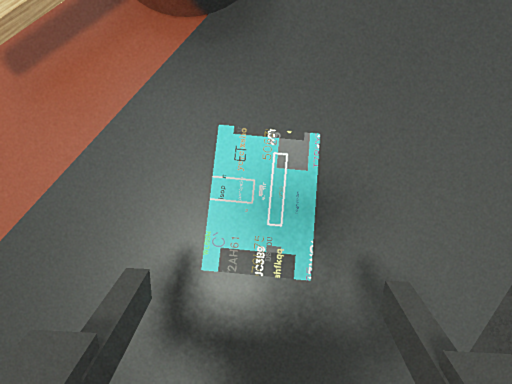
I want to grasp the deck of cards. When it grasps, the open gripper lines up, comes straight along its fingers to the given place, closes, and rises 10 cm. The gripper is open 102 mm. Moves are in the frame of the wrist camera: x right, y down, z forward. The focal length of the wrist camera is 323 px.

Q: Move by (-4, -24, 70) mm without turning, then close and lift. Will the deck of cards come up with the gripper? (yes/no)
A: yes
